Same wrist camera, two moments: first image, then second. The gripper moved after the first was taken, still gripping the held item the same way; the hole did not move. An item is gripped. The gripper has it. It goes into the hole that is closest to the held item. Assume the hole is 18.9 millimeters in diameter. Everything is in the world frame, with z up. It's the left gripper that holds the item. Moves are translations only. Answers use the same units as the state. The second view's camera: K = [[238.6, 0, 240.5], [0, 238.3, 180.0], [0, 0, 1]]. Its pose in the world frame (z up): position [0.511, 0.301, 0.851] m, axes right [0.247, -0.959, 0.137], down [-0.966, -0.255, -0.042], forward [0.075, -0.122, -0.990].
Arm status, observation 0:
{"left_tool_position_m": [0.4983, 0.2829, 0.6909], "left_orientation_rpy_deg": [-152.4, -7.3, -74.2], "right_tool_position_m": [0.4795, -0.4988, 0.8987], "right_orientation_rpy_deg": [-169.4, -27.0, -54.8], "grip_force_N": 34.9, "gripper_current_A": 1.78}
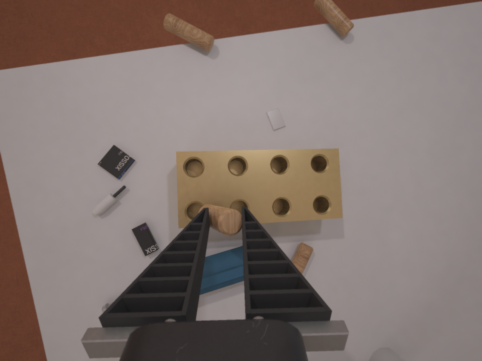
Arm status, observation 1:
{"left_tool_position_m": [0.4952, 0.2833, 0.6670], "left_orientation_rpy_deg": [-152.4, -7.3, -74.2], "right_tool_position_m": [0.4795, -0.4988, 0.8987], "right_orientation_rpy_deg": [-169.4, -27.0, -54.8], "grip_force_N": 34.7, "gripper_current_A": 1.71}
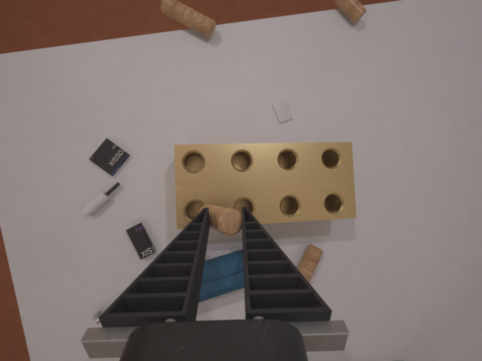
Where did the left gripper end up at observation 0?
[0.4983, 0.2829, 0.6909]

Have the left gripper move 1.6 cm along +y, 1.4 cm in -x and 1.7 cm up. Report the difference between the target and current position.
[-0.0140, 0.0160, 0.0170]
